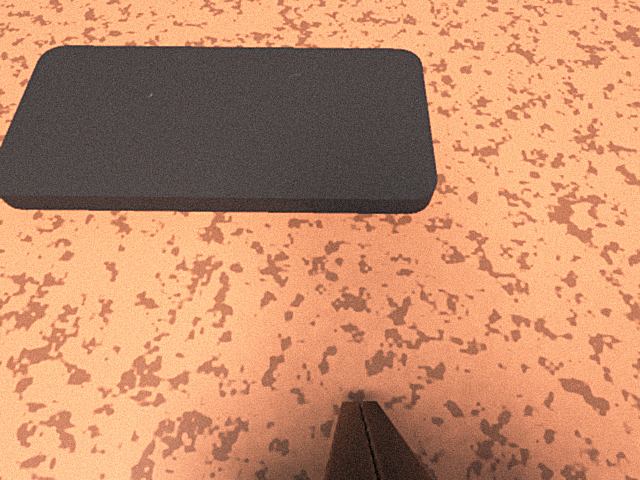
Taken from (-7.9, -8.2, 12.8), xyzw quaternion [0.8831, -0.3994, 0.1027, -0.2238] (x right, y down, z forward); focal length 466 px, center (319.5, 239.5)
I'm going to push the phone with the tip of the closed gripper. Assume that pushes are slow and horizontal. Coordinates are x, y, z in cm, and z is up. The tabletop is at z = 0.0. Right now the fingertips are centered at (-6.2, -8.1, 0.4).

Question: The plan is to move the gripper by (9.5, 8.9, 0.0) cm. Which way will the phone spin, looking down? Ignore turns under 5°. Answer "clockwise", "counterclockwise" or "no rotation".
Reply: counterclockwise
